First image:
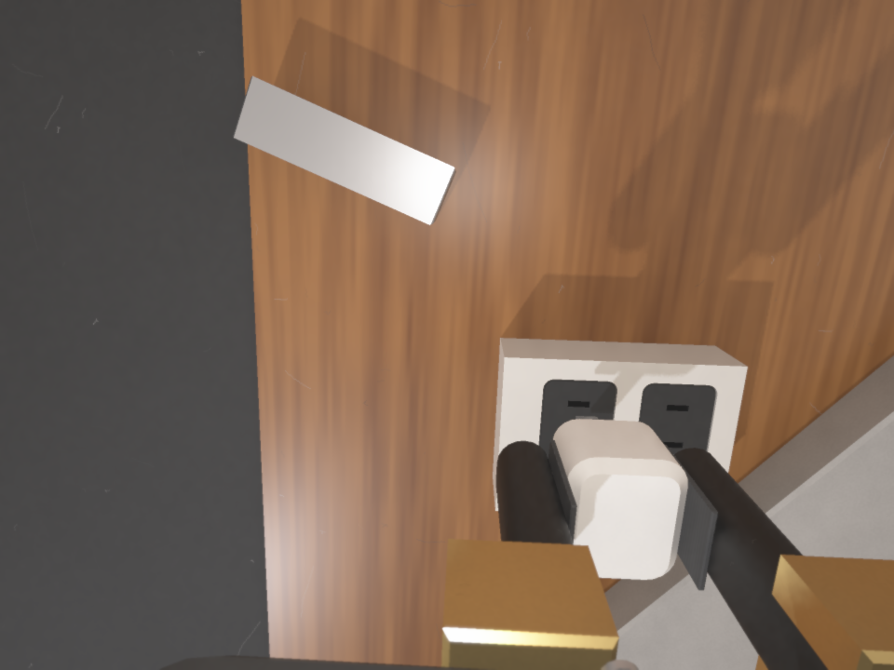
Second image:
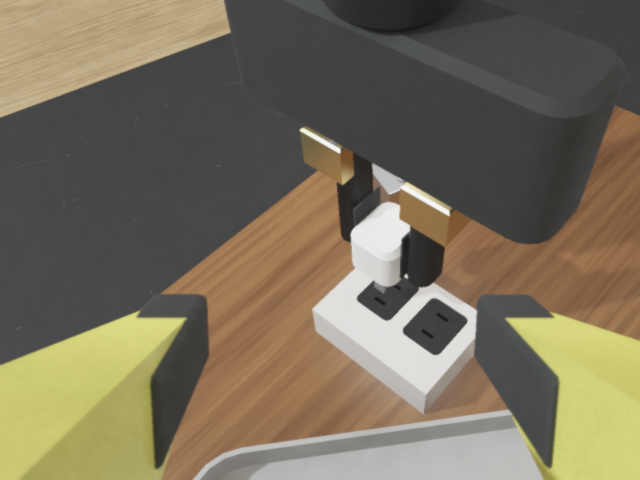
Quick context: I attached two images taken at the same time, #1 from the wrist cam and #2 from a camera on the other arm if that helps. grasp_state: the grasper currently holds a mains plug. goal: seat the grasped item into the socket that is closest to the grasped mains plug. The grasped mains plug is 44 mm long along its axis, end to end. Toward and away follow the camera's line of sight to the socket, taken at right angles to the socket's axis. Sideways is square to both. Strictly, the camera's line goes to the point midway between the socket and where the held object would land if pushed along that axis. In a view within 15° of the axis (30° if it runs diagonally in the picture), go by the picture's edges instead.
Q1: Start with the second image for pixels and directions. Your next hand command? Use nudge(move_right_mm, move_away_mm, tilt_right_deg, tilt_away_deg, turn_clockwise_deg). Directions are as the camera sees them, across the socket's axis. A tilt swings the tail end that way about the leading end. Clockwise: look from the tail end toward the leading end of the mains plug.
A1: nudge(0.0, 0.1, 0, 0, 0)
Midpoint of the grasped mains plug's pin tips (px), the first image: (583, 437)
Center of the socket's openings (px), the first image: (577, 422)
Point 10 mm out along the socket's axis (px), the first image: (583, 436)
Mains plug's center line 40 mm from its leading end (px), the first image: (620, 515)
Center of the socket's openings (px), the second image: (387, 293)
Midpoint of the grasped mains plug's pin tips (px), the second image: (387, 282)
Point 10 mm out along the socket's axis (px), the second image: (387, 282)
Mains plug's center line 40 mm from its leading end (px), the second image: (388, 233)
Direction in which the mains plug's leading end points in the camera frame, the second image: [0.08, 0.63, 0.78]
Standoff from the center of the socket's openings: 11 mm
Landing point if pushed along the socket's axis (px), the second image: (387, 293)
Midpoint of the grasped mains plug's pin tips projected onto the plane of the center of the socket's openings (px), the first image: (576, 422)
